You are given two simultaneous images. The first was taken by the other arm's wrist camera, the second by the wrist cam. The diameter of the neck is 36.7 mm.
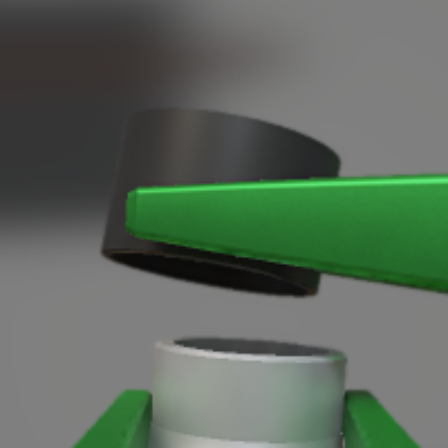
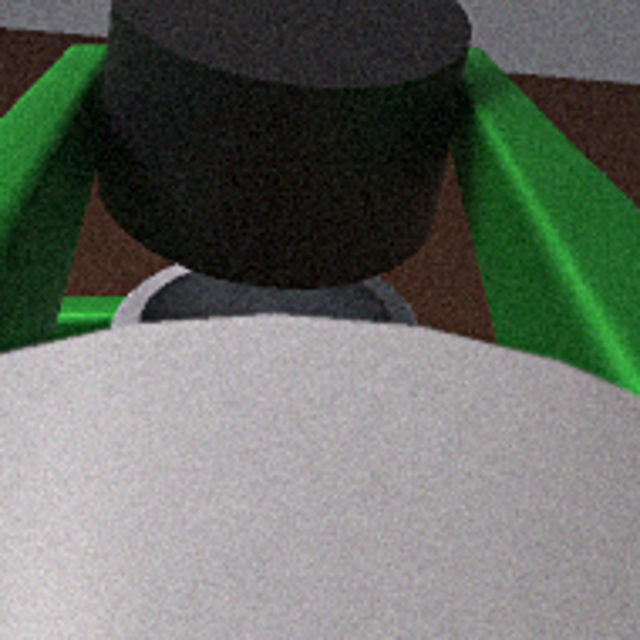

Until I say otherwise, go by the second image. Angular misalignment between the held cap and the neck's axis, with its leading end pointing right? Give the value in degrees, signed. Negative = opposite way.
-7

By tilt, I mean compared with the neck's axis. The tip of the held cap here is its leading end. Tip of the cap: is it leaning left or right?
Left.

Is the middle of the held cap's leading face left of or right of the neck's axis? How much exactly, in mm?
0.0 mm
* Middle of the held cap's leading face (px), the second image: (265, 186)
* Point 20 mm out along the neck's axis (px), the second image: (265, 163)
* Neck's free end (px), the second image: (264, 318)
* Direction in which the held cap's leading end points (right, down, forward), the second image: [-0.12, 0.91, 0.38]
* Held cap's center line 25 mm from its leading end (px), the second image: (292, 3)
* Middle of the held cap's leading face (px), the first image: (209, 275)

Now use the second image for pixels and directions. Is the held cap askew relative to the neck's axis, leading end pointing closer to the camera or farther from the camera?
Farther
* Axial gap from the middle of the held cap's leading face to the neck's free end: 13.1 mm
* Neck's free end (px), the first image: (251, 346)
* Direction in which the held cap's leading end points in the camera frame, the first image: [-0.18, 0.98, -0.05]

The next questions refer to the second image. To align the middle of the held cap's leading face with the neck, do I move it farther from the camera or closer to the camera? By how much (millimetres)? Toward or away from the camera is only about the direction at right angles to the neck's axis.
Closer, 8.8 mm

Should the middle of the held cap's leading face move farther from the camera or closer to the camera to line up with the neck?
Closer
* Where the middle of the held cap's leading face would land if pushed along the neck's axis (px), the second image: (265, 282)
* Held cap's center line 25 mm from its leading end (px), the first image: (233, 147)
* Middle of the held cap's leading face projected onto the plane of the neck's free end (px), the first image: (205, 344)
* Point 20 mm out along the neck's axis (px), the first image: (257, 242)
